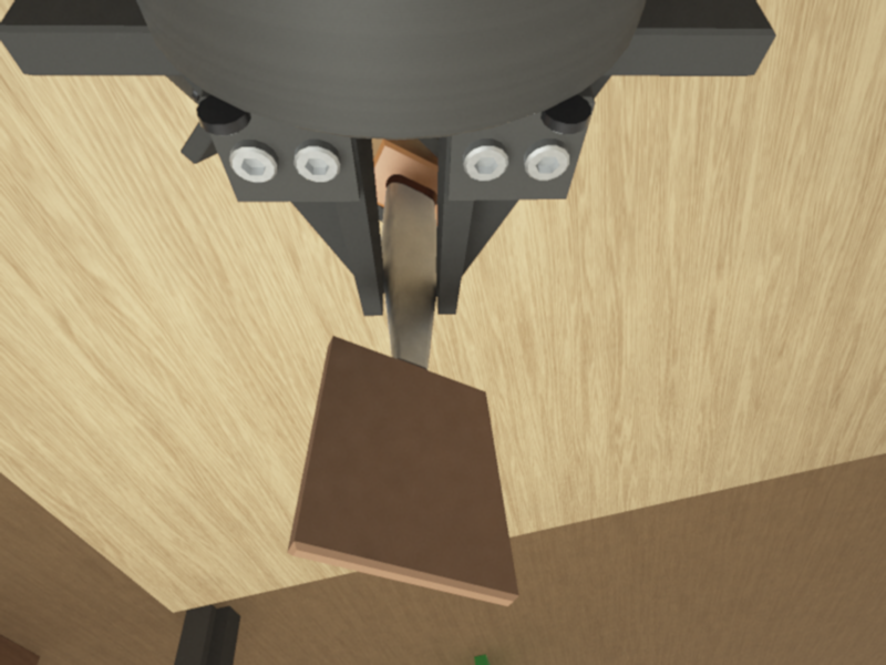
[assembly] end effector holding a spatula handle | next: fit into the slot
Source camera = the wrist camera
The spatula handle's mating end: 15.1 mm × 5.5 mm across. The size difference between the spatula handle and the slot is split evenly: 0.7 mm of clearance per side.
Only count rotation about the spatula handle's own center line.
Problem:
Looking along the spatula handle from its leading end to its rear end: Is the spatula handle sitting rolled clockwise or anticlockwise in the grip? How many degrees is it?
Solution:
Anticlockwise, 27.1°

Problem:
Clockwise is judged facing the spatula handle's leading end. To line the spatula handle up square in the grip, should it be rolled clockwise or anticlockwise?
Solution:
Clockwise

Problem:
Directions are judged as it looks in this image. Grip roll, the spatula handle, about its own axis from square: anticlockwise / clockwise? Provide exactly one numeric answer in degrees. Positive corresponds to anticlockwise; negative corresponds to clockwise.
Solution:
-27.1

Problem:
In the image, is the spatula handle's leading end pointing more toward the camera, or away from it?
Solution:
Away

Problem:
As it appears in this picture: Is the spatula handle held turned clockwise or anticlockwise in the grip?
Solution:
Clockwise
